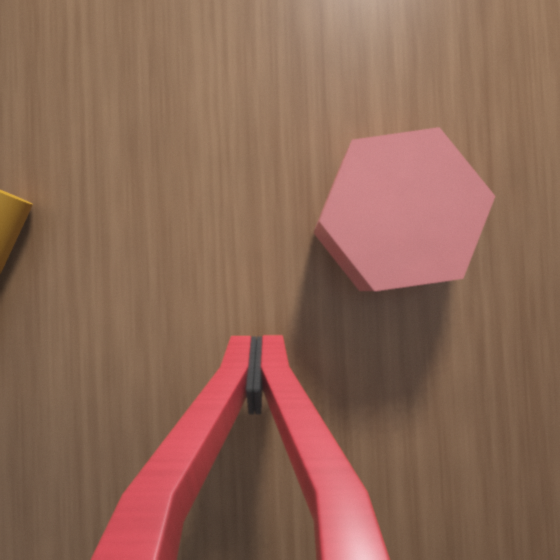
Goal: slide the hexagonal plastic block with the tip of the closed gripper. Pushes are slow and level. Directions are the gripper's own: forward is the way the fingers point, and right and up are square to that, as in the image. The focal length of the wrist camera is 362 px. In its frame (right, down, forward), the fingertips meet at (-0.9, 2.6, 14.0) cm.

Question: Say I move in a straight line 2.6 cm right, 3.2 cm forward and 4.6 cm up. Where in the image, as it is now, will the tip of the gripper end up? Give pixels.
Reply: (321, 203)

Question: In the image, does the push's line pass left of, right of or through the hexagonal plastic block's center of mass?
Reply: Left of it

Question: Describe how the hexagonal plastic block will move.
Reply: It slides, and turns clockwise by about 25° (seen from above).

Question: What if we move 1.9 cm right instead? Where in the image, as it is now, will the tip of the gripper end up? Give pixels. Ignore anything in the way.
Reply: (307, 347)

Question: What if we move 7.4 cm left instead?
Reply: (67, 350)
